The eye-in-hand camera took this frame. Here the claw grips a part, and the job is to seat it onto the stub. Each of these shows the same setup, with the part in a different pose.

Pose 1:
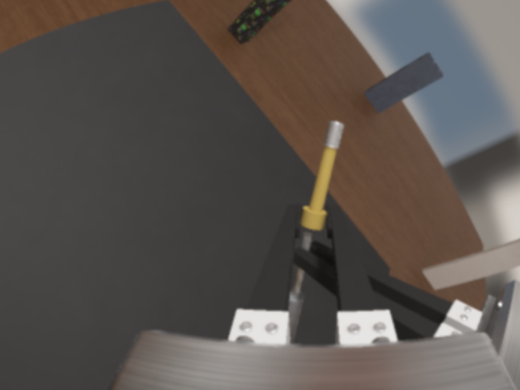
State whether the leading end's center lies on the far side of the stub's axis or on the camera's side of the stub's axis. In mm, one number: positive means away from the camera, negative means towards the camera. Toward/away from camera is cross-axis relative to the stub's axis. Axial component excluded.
0.8
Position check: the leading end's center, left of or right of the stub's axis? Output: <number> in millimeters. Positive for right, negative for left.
1.2
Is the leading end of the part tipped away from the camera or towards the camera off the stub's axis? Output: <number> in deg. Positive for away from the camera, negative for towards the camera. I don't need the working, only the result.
-11.1
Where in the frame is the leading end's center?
(311, 225)
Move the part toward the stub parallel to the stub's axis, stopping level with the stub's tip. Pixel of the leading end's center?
(309, 234)

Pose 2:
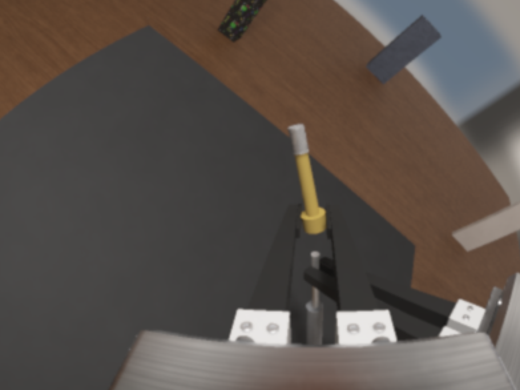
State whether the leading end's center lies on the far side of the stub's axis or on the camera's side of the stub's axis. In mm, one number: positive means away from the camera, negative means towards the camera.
-2.0
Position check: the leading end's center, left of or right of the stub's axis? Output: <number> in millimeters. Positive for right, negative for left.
0.1
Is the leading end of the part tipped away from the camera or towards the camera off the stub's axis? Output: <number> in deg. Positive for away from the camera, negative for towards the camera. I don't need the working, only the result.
-0.8
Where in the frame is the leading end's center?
(315, 227)
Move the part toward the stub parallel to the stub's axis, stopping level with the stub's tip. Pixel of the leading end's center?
(315, 256)

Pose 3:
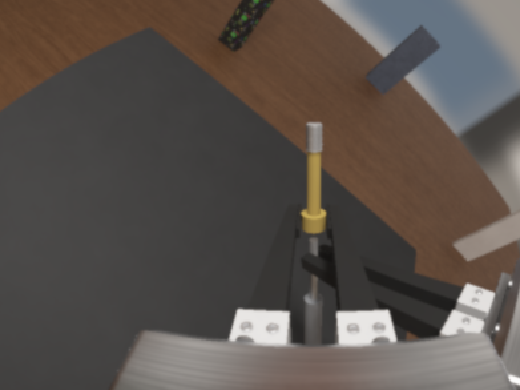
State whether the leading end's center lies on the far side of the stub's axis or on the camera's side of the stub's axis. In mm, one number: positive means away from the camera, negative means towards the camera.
0.0
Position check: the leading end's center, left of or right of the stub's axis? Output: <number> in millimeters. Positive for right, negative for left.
0.0
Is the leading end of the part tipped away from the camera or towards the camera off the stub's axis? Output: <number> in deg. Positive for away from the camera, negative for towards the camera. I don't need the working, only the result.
0.0
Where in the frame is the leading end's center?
(313, 227)
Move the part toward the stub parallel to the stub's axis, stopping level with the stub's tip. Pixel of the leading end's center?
(313, 239)

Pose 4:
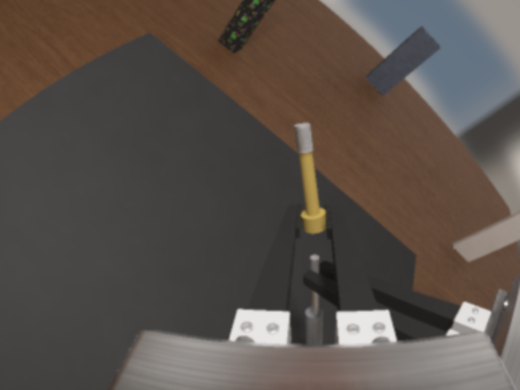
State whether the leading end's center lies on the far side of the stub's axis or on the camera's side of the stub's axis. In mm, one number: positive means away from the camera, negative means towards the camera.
2.1
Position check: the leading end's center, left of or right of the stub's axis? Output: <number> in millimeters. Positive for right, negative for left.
-0.1
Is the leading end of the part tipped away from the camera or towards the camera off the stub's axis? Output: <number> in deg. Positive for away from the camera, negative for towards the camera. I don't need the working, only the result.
0.1
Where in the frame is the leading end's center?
(314, 227)
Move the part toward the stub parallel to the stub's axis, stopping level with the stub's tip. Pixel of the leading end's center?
(314, 255)

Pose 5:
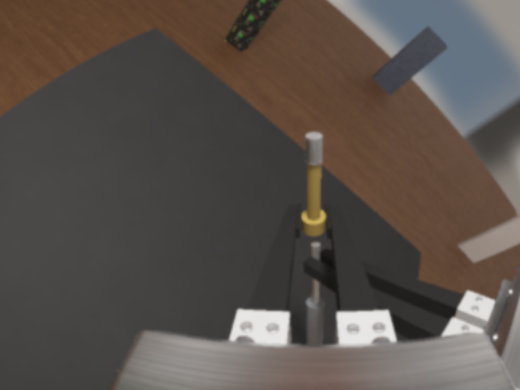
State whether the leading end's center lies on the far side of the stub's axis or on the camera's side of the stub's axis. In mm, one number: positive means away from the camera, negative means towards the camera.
2.7
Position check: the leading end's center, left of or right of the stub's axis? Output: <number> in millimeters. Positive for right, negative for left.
-1.4
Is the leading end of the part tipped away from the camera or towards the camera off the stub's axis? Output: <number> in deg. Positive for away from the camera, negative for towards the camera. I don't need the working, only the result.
14.2
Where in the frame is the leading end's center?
(313, 228)
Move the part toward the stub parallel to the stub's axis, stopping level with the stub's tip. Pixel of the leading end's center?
(313, 242)
